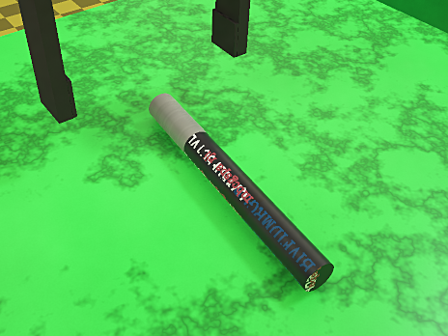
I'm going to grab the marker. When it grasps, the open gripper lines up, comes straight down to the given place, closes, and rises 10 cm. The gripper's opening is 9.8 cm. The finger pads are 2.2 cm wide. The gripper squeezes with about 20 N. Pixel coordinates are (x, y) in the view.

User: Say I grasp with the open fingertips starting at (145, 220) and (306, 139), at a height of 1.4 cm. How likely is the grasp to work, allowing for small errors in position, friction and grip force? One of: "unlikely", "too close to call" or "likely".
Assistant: unlikely
